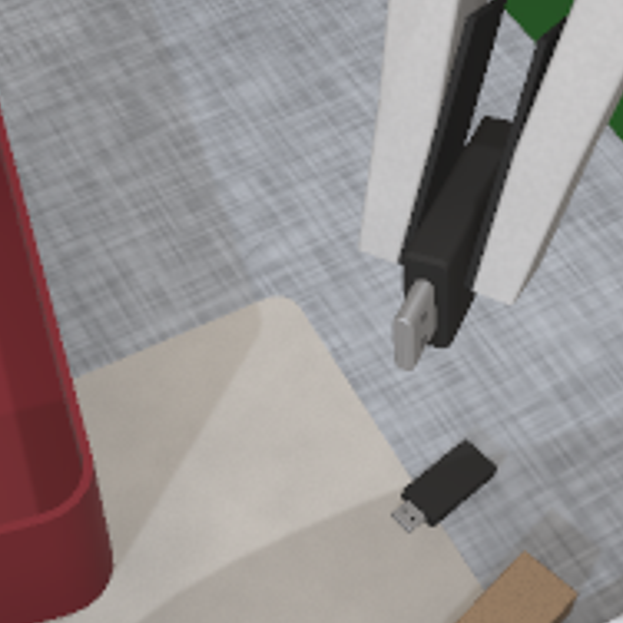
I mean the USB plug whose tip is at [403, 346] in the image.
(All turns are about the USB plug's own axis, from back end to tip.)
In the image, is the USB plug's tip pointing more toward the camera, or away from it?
Toward
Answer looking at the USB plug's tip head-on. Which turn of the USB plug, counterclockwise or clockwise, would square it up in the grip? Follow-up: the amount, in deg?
9° clockwise
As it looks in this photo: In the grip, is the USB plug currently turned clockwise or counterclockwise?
Counterclockwise
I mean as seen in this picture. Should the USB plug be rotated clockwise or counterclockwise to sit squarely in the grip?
Clockwise
